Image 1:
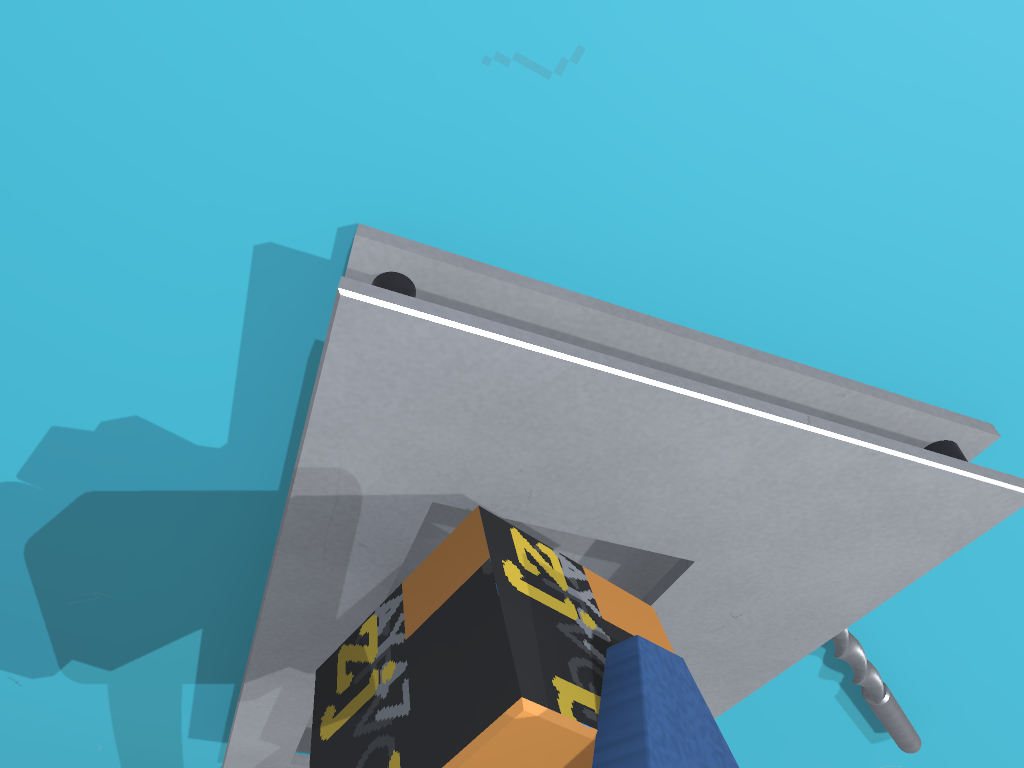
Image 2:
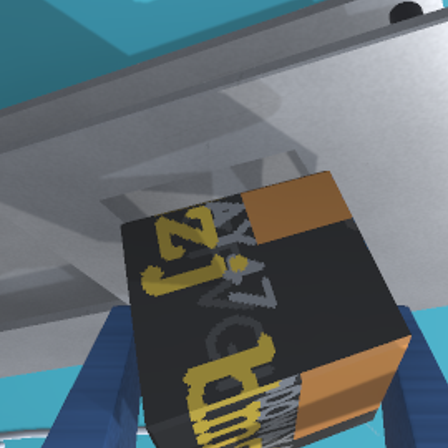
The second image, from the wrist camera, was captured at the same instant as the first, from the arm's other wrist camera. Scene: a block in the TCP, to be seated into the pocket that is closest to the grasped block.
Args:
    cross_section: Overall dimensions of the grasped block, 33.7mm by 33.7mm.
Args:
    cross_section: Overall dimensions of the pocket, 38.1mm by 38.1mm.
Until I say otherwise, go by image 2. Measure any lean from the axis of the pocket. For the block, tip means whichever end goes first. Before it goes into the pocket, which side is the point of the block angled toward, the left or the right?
It's angled toward the left.

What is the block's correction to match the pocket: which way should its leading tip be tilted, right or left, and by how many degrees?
Right, 17 degrees

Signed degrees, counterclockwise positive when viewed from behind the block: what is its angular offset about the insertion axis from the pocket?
-23

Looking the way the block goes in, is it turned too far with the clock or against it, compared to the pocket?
With it

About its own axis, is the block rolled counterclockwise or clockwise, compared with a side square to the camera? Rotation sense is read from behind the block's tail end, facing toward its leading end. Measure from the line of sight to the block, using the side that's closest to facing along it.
Clockwise

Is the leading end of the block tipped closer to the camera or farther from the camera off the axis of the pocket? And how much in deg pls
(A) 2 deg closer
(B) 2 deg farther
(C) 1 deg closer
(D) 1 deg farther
B

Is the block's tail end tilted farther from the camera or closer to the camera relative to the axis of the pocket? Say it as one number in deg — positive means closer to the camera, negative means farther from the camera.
2

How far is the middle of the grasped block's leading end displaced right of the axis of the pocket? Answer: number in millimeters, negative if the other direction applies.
-1

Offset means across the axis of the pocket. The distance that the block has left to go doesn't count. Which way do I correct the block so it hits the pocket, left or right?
right

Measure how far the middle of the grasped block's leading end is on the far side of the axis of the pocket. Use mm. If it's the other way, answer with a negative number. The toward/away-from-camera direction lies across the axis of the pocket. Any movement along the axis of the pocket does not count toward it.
-5

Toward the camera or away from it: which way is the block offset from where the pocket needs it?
Toward
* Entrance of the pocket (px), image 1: [519, 601]
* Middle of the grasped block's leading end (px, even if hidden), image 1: [489, 634]
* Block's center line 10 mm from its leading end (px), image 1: [502, 696]
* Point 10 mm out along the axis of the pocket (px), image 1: [519, 667]
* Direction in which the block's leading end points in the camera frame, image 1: [-0.19, -0.48, 0.85]
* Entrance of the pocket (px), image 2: [237, 229]
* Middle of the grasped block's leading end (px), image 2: [232, 248]
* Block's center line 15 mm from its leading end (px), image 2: [257, 332]
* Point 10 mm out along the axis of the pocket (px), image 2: [235, 279]
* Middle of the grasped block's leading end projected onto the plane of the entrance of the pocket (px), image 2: [234, 214]
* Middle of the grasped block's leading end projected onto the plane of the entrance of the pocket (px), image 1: [491, 590]

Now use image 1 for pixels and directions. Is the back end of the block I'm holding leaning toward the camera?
Yes.

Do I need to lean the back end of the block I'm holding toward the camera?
No.
